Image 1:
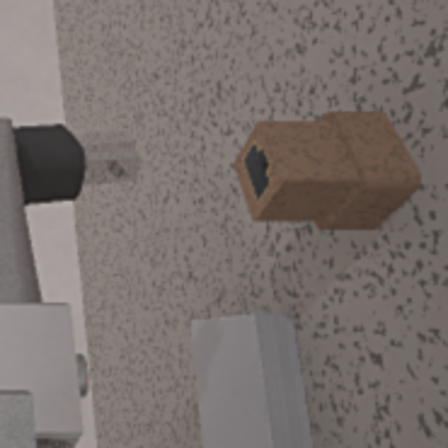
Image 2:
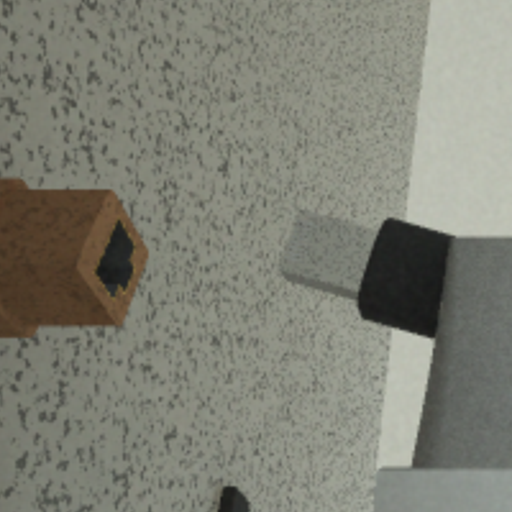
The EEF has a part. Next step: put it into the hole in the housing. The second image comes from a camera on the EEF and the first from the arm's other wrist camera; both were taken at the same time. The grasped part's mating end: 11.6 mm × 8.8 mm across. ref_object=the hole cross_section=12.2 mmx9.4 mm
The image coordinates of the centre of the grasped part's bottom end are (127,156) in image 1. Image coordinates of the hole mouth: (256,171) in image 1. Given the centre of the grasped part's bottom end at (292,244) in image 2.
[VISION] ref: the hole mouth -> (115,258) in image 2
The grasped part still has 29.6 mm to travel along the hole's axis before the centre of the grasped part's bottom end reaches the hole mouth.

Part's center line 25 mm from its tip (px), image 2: (428,283)

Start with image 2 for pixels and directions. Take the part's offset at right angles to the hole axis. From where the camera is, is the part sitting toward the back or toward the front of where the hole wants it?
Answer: back

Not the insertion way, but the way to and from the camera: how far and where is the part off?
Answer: 3.2 mm too far from the camera

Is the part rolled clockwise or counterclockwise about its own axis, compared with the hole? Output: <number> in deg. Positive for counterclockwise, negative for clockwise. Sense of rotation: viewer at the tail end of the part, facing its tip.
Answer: 20.9
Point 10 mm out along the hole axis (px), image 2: (173,258)

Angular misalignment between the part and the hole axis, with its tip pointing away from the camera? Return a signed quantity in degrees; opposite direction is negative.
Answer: 2.0

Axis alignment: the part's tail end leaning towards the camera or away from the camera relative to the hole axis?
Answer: Towards
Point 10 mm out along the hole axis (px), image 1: (213,171)

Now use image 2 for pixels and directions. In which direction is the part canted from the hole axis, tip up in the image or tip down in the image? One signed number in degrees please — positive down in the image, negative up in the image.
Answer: -15.8

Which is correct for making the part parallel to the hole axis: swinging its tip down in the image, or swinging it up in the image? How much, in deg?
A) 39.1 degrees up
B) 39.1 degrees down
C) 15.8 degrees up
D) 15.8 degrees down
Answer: D
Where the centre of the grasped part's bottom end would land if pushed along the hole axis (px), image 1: (252,156)

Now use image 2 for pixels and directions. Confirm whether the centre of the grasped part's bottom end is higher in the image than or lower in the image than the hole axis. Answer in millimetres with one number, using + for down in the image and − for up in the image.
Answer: -2.4

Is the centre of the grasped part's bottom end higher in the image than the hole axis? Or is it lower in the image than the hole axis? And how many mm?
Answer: Higher, 2.4 mm
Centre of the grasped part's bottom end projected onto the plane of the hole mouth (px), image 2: (124,244)
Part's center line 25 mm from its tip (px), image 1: (28,164)

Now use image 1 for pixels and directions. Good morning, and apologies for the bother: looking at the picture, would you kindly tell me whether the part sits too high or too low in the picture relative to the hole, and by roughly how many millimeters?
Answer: Too high, by 3.6 mm

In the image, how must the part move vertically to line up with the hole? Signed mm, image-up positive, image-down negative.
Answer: -3.6 mm

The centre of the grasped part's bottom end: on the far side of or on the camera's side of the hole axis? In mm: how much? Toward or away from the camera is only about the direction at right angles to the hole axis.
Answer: Far side, 1.8 mm

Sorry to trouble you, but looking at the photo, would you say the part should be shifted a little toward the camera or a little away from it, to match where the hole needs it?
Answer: toward
